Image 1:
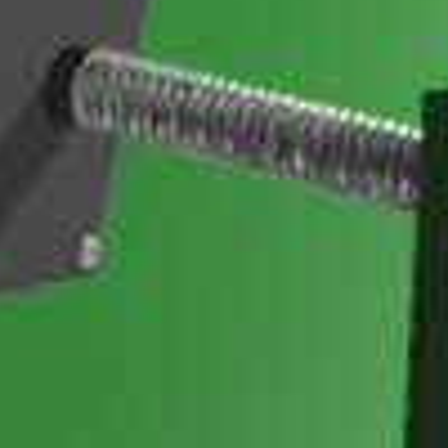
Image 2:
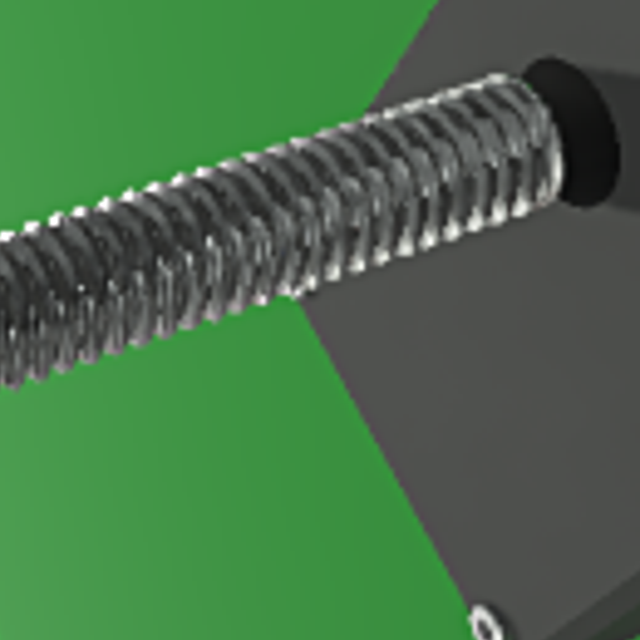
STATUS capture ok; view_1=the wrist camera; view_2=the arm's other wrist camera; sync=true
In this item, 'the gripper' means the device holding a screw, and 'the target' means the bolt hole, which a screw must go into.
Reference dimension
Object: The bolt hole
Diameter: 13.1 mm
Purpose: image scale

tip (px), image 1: [92, 87]
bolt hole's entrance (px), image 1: [69, 87]
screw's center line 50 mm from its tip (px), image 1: [402, 167]
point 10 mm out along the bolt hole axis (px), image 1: [126, 102]
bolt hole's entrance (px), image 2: [566, 133]
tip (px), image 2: [522, 140]
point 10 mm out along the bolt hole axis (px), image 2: [464, 166]
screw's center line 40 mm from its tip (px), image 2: [95, 282]
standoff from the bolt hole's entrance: 3.3 mm
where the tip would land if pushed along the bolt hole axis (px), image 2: [555, 128]
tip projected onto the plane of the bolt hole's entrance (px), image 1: [73, 82]
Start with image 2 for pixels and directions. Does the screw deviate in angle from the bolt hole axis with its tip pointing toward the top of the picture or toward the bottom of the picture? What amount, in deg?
0°
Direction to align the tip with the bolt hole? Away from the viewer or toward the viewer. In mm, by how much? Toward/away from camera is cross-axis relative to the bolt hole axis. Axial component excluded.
toward, 1.1 mm
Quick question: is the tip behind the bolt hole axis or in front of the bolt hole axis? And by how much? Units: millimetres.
behind, 1.1 mm
